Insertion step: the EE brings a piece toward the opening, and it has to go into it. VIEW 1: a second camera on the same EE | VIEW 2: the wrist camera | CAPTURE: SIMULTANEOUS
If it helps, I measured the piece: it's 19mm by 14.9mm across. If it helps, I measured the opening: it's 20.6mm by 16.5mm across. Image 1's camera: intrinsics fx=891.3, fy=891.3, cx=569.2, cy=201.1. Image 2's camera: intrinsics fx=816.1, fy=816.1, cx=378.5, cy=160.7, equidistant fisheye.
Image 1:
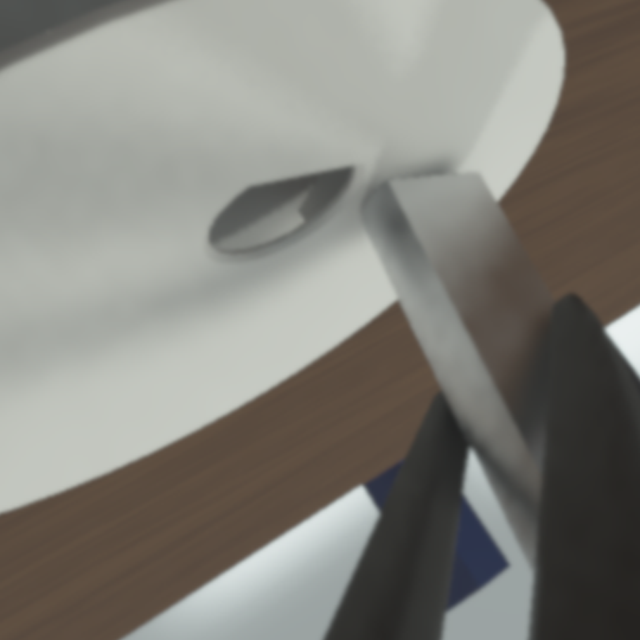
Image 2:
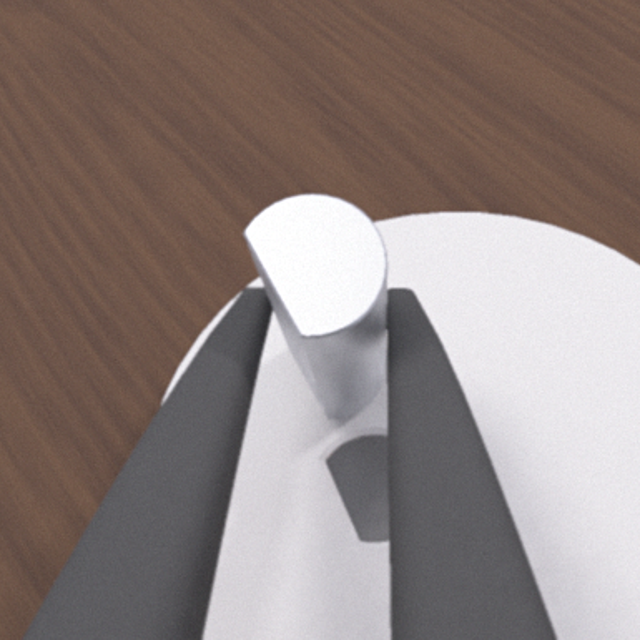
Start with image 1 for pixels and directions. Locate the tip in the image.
[421, 197]
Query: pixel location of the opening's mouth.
[287, 208]
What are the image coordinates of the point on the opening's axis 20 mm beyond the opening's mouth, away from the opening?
[371, 333]
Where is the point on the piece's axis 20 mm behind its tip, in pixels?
[479, 306]
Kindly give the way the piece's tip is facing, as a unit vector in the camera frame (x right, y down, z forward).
[-0.48, -0.76, 0.45]
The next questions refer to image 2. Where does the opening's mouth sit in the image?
[374, 485]
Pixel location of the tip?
[333, 369]
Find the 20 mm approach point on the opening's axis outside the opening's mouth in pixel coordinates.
[368, 445]
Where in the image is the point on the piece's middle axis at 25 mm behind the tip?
[324, 331]
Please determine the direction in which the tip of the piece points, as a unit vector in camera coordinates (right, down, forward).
[0.00, 0.47, 0.88]
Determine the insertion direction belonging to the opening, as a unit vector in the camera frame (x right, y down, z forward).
[0.04, 0.65, 0.75]
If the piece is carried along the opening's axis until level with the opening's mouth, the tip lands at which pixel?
[334, 374]
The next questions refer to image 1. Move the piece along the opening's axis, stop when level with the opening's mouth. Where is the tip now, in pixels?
[412, 185]
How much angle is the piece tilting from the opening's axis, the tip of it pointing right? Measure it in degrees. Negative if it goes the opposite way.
7
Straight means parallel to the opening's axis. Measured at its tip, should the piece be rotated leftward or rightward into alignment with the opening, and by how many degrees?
Leftward, 7°
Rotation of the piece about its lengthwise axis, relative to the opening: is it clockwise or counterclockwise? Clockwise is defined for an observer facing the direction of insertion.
counterclockwise
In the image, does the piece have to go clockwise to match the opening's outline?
Yes.
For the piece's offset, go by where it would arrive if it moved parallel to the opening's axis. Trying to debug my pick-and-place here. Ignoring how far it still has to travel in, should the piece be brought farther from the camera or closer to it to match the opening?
Closer
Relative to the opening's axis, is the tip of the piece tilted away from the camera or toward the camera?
away
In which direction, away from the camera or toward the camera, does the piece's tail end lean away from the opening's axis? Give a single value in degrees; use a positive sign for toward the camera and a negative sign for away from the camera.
11
